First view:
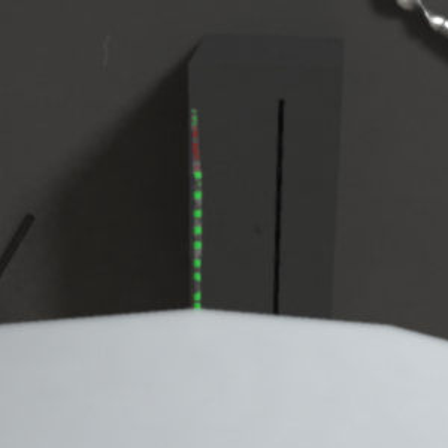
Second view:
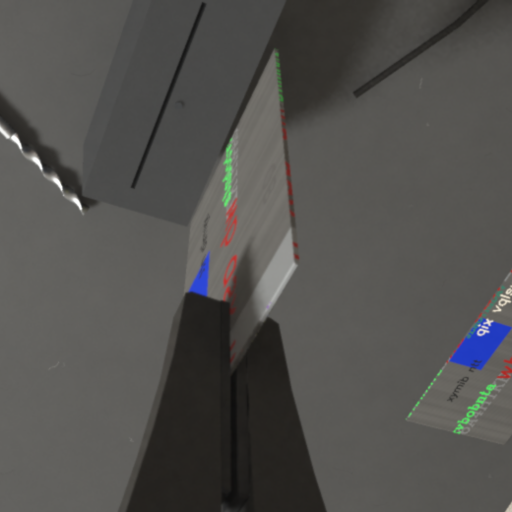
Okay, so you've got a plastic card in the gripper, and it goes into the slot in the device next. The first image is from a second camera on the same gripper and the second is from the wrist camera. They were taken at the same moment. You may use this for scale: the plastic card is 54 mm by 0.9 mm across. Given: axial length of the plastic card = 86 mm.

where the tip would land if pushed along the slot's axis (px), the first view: [201, 221]
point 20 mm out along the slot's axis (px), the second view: [172, 130]
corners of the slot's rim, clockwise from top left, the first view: [278, 104], [284, 104], [277, 336], [272, 336]
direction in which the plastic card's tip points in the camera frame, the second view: [0.02, -0.60, 0.80]
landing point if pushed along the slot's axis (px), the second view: [223, 121]
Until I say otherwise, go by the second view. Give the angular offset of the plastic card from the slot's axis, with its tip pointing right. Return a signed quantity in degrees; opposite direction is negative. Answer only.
10
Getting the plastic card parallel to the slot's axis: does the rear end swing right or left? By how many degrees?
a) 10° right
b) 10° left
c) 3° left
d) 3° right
a
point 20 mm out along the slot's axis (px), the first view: [272, 256]
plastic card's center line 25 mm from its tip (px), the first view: [194, 270]
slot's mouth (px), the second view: [166, 101]
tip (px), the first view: [193, 242]
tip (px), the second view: [231, 142]
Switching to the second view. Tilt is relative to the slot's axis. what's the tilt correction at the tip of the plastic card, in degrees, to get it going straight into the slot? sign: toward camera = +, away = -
-2°
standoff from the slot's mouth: 14.0 mm
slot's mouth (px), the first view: [277, 225]
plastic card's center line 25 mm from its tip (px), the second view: [229, 192]
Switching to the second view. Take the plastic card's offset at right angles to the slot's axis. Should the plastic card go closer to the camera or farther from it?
Closer
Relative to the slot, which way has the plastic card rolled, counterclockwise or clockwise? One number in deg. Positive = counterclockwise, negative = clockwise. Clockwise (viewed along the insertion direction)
0
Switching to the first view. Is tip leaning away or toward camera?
away
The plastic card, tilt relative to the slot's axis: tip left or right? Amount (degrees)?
left, 5°
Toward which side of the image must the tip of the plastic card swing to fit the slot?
Right
